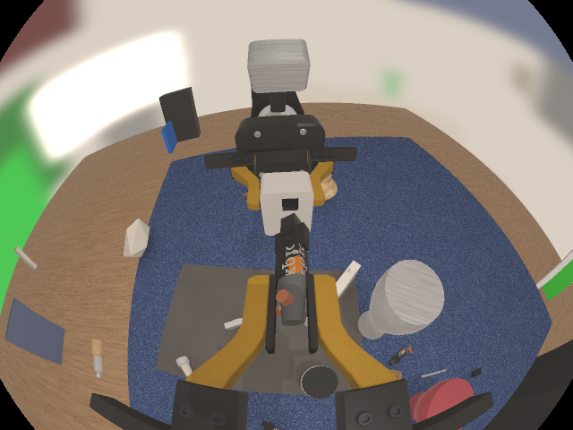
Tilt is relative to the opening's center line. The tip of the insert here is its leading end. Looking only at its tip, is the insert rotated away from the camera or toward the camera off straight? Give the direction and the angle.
Away from the camera, 5°
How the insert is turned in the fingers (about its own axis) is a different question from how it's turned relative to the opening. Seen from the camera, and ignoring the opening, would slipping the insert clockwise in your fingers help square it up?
Yes
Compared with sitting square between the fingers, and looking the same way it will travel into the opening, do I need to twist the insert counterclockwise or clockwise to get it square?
clockwise
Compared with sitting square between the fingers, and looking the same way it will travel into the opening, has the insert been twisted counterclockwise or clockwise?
counterclockwise
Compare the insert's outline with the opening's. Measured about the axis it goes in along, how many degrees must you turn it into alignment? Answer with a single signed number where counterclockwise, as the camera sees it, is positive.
-31 degrees
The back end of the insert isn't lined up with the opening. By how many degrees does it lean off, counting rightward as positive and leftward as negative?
-3°
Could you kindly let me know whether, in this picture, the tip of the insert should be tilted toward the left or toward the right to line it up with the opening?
The tip should be tilted toward the left.
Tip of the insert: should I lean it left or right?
Left.
